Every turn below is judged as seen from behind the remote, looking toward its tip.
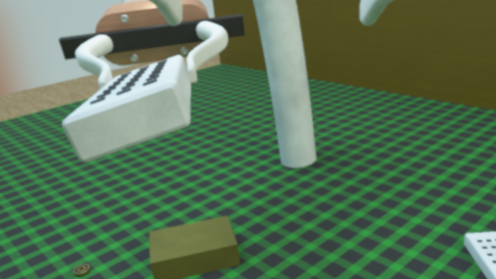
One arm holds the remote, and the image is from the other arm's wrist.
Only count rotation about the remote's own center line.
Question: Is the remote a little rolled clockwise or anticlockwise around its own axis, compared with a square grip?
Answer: clockwise

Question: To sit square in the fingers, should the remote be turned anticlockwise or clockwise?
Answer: anticlockwise
